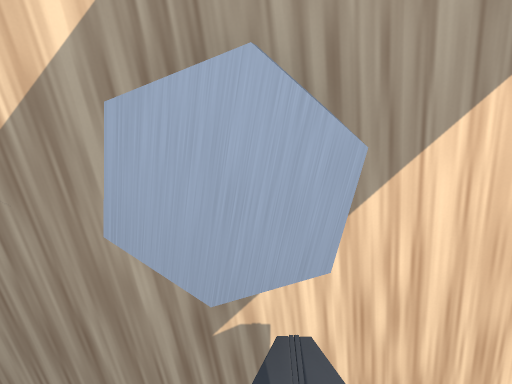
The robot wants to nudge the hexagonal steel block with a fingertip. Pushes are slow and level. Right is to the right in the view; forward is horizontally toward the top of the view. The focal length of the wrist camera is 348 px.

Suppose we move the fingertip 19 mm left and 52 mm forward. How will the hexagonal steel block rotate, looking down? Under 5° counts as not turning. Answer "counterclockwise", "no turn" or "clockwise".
clockwise
